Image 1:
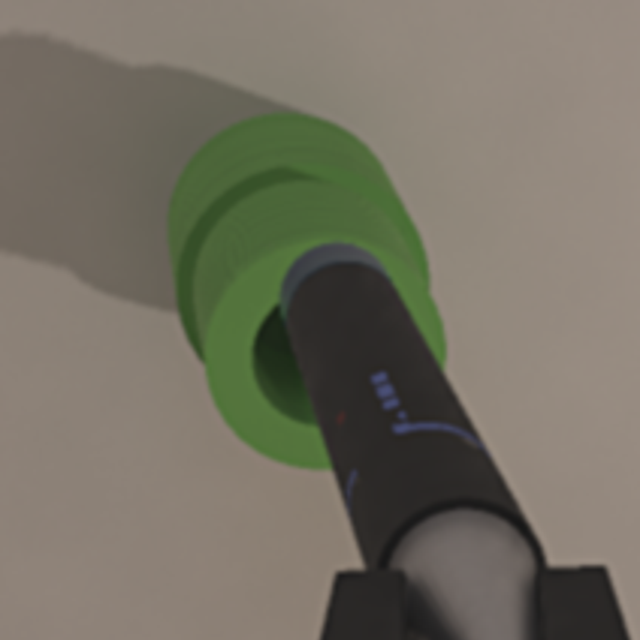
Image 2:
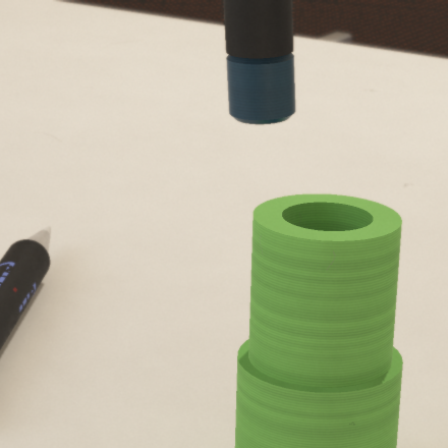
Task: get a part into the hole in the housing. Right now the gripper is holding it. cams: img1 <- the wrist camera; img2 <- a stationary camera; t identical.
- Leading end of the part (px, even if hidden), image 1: [335, 295]
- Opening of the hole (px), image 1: [326, 356]
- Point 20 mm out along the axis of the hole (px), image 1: [345, 416]
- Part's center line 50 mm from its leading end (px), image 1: [393, 427]
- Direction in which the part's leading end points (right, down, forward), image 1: [-0.10, -0.20, 0.97]
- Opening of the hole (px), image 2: [327, 216]
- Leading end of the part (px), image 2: [262, 117]
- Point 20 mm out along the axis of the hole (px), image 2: [333, 104]
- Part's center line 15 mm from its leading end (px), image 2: [259, 28]
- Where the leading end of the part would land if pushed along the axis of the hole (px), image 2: [259, 215]
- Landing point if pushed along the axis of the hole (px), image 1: [318, 250]
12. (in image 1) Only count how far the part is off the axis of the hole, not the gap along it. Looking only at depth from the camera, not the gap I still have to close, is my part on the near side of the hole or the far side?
It's on the near side.
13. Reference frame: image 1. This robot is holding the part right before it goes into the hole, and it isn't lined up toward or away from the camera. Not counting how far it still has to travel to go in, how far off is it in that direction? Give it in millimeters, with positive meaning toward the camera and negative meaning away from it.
+11.6 mm
